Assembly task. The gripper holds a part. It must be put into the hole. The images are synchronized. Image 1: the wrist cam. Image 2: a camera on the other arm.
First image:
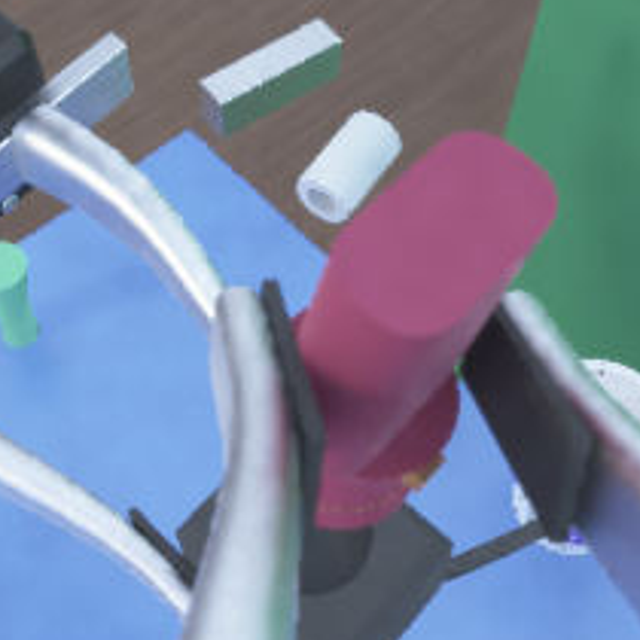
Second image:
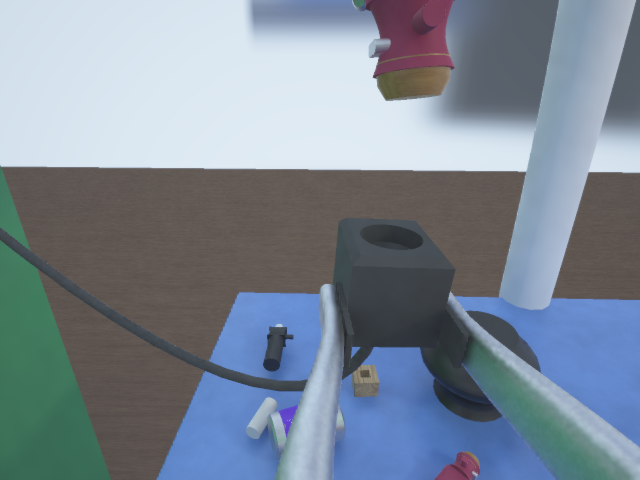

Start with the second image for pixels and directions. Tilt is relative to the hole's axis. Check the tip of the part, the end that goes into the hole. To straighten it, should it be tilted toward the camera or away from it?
Away from it
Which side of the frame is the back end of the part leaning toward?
Left
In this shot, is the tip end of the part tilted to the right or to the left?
It's tilted to the right.
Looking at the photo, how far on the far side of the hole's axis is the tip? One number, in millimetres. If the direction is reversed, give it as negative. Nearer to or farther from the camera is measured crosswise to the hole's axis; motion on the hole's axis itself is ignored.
+3.8
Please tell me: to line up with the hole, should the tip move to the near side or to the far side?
near side
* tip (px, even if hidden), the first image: (323, 458)
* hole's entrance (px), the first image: (309, 529)
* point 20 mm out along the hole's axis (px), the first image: (308, 488)
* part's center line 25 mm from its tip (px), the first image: (366, 377)
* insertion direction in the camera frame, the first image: [0.10, 0.59, 0.80]
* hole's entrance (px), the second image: (391, 236)
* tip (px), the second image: (412, 97)
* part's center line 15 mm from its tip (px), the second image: (412, 38)
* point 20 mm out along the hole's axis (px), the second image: (401, 174)
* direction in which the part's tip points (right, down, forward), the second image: [0.08, 0.95, 0.29]
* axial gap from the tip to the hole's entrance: 40.9 mm
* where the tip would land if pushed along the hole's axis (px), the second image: (391, 231)
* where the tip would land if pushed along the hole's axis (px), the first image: (323, 549)
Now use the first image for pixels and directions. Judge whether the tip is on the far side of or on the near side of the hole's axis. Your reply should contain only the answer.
near side
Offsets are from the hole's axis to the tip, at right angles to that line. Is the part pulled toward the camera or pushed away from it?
pulled
